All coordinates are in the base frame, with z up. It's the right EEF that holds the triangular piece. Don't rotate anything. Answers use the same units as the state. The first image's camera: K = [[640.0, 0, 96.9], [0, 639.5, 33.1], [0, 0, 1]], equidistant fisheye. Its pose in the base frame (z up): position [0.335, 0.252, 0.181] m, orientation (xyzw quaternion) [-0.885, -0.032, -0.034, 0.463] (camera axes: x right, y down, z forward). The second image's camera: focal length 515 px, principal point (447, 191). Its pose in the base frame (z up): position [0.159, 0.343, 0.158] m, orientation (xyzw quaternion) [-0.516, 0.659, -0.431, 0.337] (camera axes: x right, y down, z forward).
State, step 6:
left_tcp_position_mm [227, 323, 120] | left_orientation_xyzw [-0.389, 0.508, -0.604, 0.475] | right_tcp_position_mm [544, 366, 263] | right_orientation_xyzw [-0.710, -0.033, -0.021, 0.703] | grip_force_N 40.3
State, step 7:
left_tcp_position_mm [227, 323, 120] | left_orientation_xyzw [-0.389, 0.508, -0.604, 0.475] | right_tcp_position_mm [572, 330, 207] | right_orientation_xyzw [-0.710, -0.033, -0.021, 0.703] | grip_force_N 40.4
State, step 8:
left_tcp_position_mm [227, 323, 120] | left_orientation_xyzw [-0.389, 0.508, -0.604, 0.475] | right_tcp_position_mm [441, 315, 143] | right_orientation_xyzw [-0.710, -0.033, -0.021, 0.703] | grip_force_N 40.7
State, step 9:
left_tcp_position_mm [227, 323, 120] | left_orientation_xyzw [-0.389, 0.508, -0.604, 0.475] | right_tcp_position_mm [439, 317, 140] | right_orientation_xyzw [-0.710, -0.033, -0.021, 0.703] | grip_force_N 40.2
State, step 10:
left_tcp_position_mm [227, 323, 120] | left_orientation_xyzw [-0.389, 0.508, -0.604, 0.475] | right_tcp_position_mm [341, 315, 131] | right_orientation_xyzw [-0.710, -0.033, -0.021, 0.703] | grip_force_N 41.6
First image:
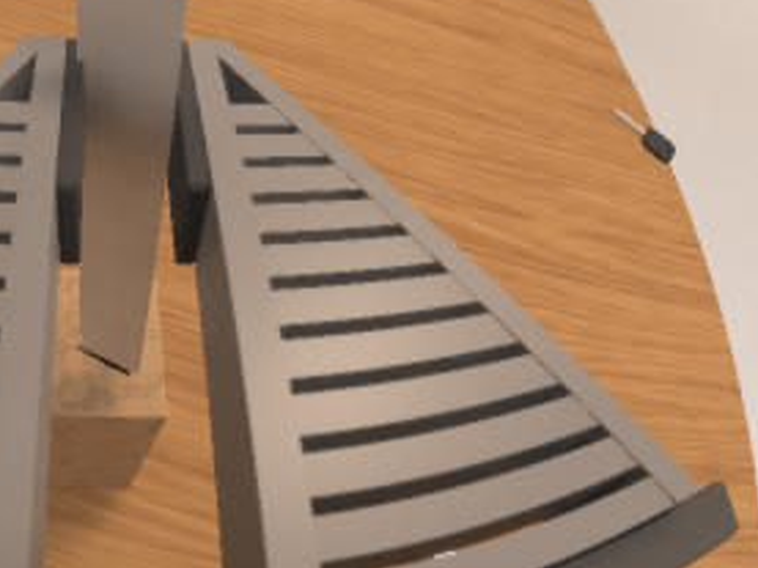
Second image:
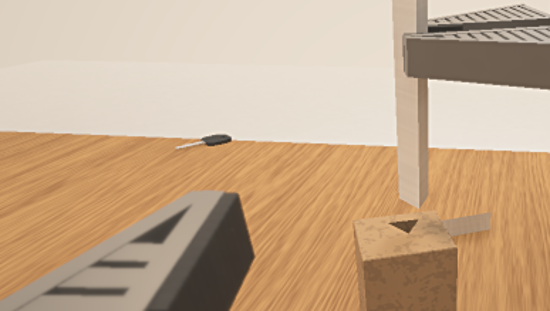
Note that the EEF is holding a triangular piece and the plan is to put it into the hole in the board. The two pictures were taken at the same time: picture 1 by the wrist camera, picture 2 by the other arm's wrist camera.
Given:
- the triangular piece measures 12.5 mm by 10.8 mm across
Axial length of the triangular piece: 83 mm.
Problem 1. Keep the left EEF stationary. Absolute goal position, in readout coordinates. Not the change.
[227, 323, 120]

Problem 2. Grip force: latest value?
41.6 N

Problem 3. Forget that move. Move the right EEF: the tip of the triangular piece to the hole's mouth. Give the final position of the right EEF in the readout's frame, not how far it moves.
[341, 320, 121]
